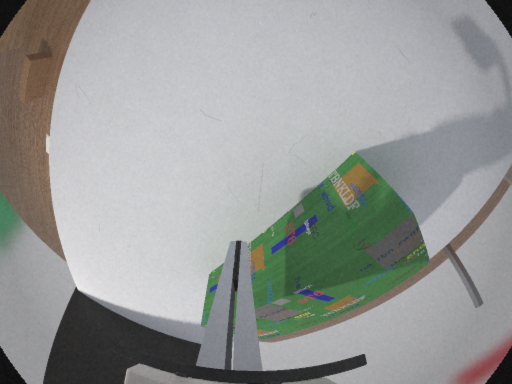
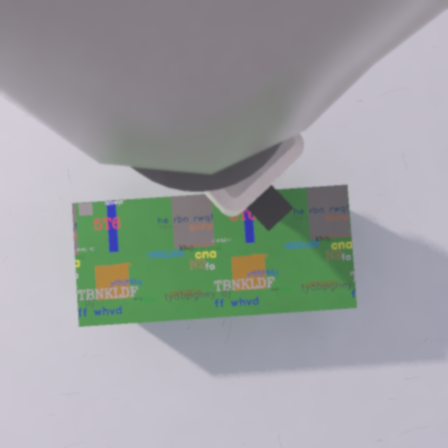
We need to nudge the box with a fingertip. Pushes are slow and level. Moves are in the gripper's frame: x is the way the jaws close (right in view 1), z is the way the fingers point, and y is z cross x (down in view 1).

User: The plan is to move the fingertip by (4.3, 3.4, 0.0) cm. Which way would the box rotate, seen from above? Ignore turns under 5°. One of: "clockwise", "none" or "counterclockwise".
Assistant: none

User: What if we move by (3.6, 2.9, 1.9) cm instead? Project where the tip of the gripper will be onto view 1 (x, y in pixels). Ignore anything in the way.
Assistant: (286, 251)

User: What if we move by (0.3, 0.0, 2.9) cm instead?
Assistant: (245, 217)

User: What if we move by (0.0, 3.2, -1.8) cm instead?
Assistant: (240, 293)

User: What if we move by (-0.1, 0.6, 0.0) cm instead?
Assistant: (238, 252)
